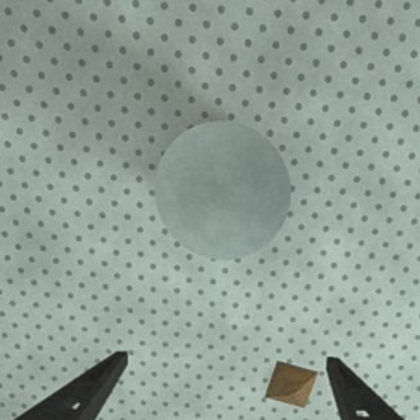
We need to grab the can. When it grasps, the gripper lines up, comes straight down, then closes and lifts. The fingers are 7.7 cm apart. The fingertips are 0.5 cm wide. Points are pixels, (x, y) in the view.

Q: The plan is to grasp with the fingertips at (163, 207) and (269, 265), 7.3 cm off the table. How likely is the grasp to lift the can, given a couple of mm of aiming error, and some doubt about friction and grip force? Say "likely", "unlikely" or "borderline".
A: unlikely
